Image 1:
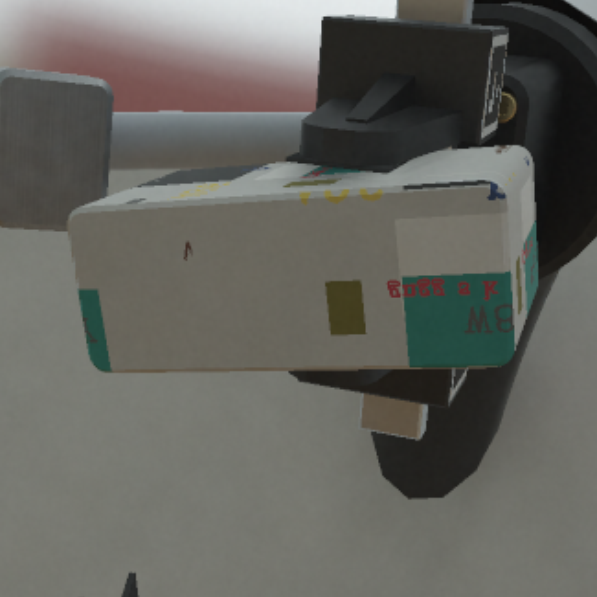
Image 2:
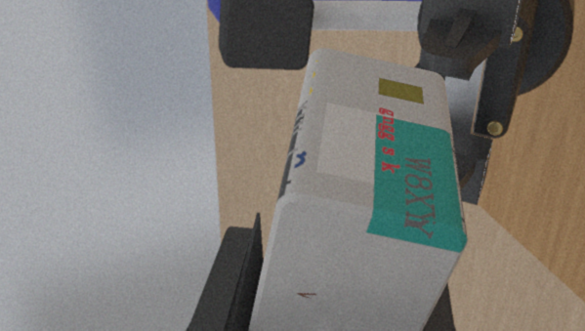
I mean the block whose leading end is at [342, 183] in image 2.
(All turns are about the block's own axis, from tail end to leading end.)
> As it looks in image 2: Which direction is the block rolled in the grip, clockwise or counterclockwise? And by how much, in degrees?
Clockwise, 10.3 deg
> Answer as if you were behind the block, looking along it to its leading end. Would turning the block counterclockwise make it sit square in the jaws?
Yes
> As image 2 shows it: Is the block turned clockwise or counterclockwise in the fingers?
Clockwise
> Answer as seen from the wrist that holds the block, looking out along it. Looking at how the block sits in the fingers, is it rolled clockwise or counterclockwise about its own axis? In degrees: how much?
Clockwise, 10.3 deg
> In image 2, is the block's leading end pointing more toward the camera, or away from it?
Away
